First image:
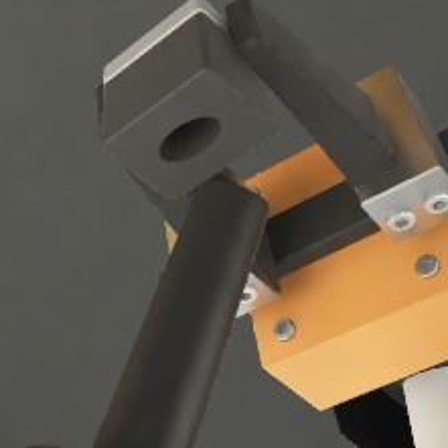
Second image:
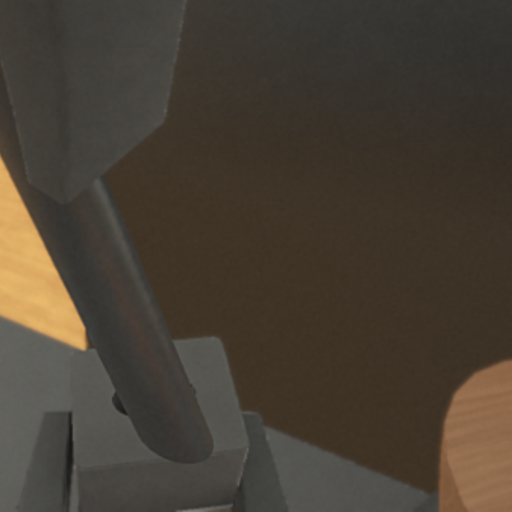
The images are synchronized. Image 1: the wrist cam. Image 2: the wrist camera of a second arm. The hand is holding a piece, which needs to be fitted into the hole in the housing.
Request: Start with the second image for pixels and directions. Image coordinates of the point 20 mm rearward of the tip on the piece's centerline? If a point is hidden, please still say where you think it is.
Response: (127, 332)
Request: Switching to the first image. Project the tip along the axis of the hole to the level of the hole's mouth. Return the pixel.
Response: (230, 167)
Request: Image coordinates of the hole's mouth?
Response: (189, 139)
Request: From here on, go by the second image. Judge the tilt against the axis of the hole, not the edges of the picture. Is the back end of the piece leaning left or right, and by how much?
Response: Left, 20°
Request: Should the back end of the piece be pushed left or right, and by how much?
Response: Right, 20°
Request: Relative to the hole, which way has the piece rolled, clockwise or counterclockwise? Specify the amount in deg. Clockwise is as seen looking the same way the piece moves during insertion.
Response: 47 deg clockwise
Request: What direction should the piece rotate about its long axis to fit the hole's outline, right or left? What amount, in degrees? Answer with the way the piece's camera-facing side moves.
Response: 47 deg right
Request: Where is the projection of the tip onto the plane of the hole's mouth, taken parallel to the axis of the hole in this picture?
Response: (171, 461)
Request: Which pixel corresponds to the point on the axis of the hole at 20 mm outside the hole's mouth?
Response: (160, 314)
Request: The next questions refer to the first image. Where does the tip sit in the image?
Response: (234, 194)
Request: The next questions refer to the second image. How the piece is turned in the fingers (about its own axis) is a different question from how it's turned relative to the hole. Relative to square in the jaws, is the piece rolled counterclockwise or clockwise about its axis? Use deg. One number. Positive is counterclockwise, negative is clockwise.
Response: 1
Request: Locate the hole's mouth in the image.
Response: (154, 396)
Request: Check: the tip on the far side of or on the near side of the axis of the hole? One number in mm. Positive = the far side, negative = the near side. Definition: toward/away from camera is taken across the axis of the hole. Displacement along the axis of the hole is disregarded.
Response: -9.5
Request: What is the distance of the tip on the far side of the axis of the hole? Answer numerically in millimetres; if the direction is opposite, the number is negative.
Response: -9.5
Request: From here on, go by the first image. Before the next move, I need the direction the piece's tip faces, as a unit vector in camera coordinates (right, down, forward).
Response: [0.36, -0.62, 0.70]
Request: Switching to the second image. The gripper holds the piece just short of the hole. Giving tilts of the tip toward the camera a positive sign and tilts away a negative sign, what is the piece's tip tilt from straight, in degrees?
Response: +7°
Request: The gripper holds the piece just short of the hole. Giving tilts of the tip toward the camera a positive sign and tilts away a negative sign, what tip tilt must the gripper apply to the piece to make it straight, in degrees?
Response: -7°
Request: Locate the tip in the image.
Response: (174, 436)
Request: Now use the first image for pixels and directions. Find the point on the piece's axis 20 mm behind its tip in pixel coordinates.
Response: (200, 288)
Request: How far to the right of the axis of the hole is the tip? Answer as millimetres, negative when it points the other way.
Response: 6.5
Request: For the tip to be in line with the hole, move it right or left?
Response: left
